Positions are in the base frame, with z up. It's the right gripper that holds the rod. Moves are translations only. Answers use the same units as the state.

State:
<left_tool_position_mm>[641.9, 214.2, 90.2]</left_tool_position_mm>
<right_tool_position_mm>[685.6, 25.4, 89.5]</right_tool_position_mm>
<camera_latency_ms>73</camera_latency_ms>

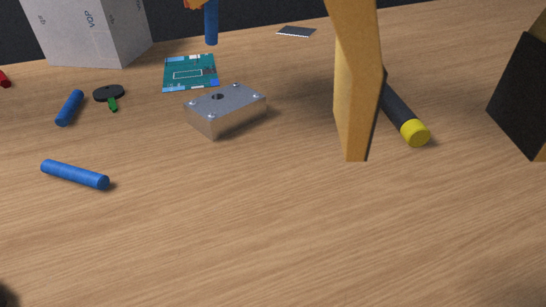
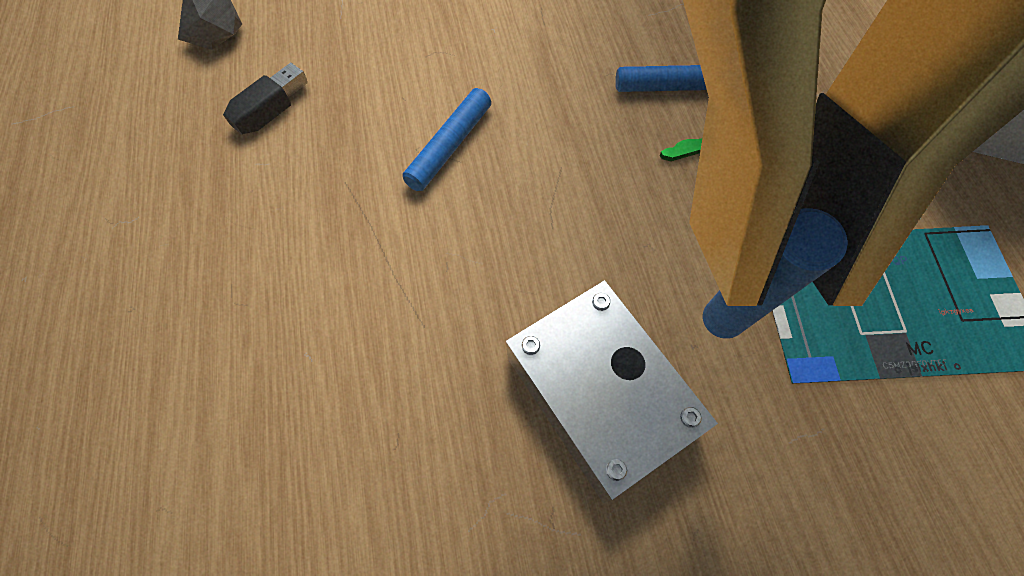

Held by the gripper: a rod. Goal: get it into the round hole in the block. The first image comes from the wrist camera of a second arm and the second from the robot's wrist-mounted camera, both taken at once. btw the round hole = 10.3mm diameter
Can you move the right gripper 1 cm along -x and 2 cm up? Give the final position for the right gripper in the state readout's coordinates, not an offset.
[675.6, 25.4, 109.5]
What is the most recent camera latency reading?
73 ms
